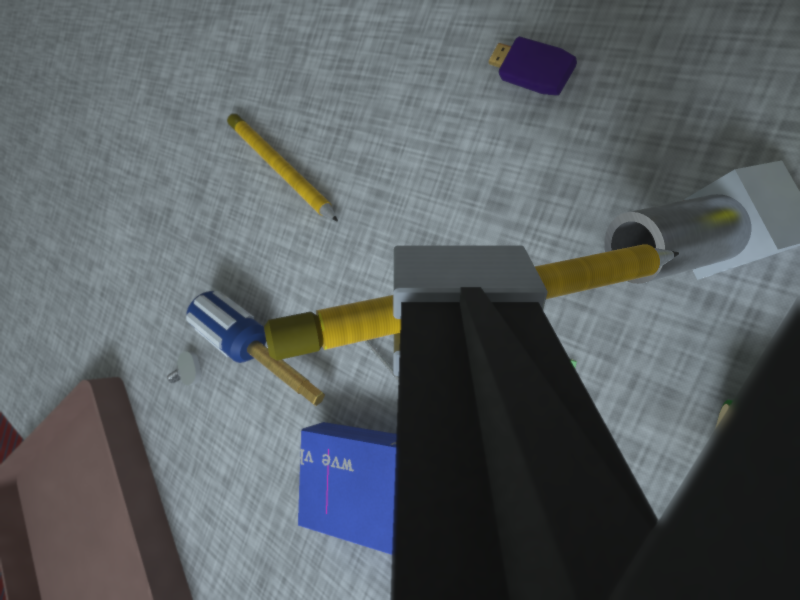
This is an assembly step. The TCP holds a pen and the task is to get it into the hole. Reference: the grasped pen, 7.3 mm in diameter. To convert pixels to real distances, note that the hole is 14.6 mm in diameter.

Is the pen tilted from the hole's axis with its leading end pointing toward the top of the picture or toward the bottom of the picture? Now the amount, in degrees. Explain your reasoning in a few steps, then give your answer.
Leading end at (677, 253)
50 mm back along its center line: (491, 293)
If it were straight, that would be at (494, 300)
The difference has a component of 7.7 px toward the top of the picture
At about 4.94 px/mm, that's 7.7 / 4.94 = 1.6 mm
Its rear end leans asin(1.6 / 50) = 2° that way, so its leading end points toward the bottom of the picture
So: Down, 2°

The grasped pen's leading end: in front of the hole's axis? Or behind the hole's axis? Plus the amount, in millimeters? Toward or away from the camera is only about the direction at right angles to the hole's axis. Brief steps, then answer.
Leading end at (677, 253), hole at (632, 248)
Gap along the axis ≈ 2.4 mm
Pushed straight in, it lands at (685, 251)
Its miss has a component of 49.7 px toward the viewer
Scale that way ≈ 3.45 px/mm
Offset = 49.7 / 3.45 = 14.4 mm
So: In front, 14.4 mm

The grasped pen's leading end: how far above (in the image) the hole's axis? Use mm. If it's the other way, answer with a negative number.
-4.0

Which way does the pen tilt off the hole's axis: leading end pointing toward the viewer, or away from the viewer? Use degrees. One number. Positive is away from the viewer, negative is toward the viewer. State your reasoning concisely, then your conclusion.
If it were straight, the pen would be seen about 40° from end-on
It's seen about 41° from end-on
Its rear end leans 41 - 40 = 1° away from the viewer, so its leading end points toward the viewer
So: -1

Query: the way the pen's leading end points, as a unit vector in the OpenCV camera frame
[0.94, -0.19, 0.28]

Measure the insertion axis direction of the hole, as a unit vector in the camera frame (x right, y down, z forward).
[0.93, -0.22, 0.29]

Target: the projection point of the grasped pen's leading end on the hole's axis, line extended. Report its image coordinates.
(625, 250)
